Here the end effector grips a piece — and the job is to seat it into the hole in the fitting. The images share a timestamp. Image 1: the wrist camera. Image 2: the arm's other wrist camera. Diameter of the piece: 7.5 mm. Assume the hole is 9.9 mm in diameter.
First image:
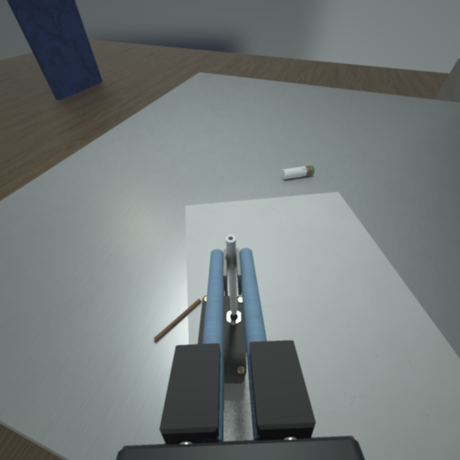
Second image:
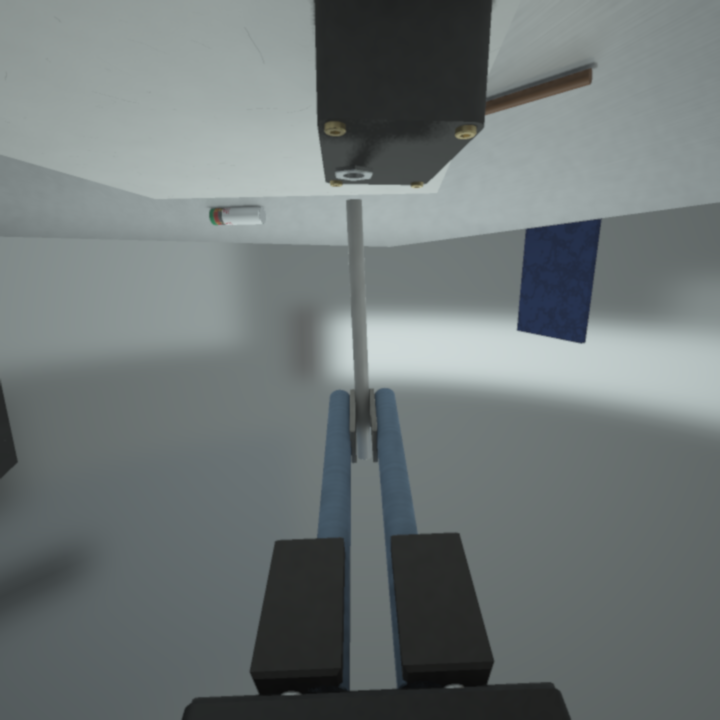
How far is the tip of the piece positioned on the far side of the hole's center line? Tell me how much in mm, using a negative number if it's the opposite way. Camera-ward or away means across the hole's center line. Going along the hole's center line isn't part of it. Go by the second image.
1.6
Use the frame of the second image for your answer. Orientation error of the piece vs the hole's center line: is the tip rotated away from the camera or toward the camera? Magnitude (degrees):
0°
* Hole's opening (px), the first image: x=233, y=316
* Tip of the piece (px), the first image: x=234, y=311
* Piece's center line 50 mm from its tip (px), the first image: x=233, y=290
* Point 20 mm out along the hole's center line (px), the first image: x=234, y=309
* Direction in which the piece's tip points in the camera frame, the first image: [0.03, 0.69, 0.73]
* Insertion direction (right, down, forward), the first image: [-0.01, 0.69, 0.73]
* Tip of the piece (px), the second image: x=353, y=200
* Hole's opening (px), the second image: x=353, y=175
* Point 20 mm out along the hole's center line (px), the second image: x=354, y=222
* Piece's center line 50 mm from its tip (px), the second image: x=358, y=309
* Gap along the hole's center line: 10.1 mm
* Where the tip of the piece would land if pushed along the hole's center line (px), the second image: x=353, y=176
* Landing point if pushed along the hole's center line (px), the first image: x=233, y=315
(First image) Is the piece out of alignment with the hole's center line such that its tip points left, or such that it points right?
Right
